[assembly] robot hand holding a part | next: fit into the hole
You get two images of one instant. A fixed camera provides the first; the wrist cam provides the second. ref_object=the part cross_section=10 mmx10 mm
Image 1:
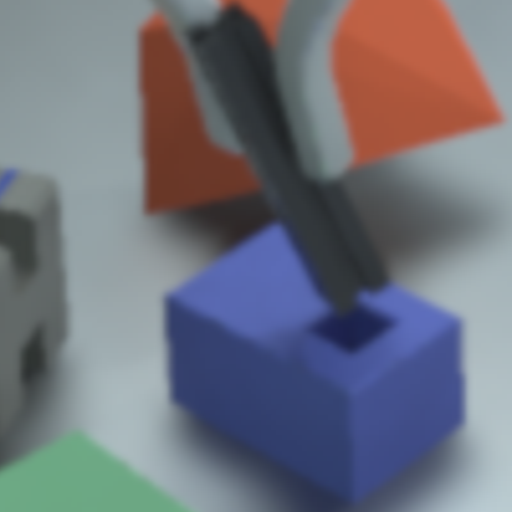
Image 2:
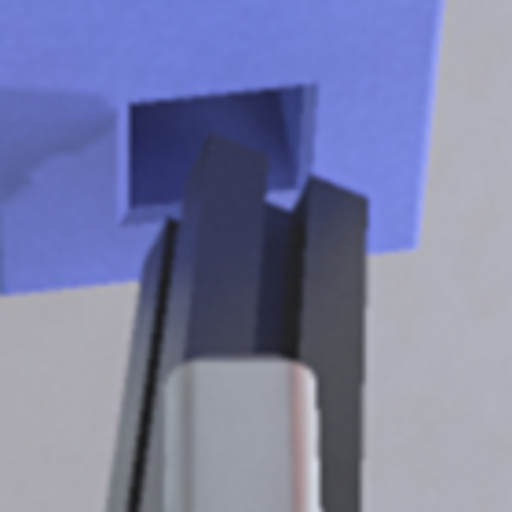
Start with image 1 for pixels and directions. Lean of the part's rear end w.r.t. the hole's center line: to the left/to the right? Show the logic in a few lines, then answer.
Tip at (354, 290)
50 mm back along its center line: (222, 32)
If it were straight, that would be at (345, 20)
The difference has a component of 123.7 px to the left
At about 6.54 px/mm, that's 123.7 / 6.54 = 18.9 mm
Its rear end leans asin(18.9 / 50) = 22° that way, so its tip points to the right
Answer: Left

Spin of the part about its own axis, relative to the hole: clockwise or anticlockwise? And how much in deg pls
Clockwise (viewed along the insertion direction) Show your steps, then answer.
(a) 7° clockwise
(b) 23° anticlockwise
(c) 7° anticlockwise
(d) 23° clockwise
Across its tip, its midline runs from (328, 306) to (381, 273)
Matched to the hole, that would run from (335, 309) to (374, 270)
So it's rolled about 23° clockwise
Answer: d

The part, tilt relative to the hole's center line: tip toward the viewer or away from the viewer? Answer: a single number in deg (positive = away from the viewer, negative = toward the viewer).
-5

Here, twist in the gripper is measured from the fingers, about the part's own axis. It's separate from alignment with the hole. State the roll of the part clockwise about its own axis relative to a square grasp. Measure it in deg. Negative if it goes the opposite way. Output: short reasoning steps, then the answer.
Across its tip, its midline runs from (328, 306) to (381, 273)
Square in the fingers, that would run from (334, 309) to (375, 270)
So it's rolled about 23° clockwise
Answer: +23

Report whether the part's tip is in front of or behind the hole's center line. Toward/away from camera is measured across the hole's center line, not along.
Behind

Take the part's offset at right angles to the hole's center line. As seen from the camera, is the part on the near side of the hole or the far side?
far

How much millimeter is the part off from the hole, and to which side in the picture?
0.9 mm to the right

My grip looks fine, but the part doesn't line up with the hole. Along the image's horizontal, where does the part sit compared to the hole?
To the right of it.
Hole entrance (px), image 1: (350, 323)
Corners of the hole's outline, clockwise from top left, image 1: (303, 326), (348, 296), (396, 321), (352, 351)
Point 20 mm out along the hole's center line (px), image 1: (346, 219)
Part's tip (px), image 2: (254, 230)
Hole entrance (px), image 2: (216, 155)
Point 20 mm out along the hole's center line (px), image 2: (266, 461)
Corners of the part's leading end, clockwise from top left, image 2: (210, 131), (369, 196), (298, 327), (142, 264)
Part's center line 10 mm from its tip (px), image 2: (245, 340)
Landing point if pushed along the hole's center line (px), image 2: (241, 151)
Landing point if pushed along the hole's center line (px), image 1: (355, 319)

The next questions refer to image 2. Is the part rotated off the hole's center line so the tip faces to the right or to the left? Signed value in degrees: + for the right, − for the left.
+9

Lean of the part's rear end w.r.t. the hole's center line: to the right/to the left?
Left

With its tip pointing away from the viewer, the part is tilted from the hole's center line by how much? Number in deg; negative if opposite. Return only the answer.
+21

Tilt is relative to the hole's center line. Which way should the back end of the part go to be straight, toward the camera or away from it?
Away from the camera, by 21°.

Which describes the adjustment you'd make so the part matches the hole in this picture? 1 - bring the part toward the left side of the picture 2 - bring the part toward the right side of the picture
1

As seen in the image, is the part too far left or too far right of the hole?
Too far right
